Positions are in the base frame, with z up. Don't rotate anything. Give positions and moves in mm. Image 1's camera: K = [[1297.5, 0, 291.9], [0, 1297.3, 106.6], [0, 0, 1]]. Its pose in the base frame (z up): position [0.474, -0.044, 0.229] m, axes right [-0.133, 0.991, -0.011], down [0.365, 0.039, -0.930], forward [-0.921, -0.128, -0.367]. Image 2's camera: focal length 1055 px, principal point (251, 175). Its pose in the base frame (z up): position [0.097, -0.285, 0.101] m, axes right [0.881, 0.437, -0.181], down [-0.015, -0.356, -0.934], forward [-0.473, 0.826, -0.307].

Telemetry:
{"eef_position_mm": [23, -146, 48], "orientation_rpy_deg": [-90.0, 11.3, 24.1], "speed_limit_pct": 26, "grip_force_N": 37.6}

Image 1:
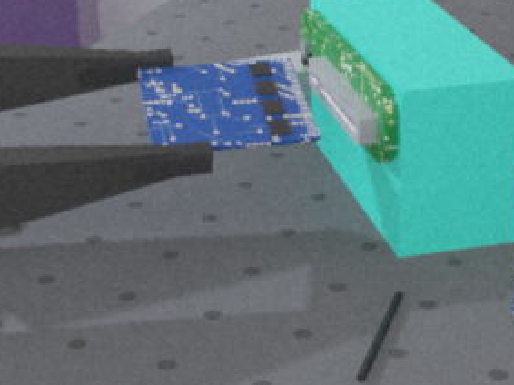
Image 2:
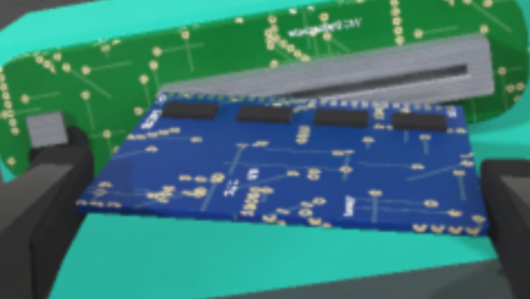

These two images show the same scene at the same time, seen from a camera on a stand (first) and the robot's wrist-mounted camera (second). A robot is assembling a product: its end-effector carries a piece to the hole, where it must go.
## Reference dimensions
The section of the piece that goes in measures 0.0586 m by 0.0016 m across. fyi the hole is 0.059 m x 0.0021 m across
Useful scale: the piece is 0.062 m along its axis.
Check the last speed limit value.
26%
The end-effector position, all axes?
[23, -146, 48]
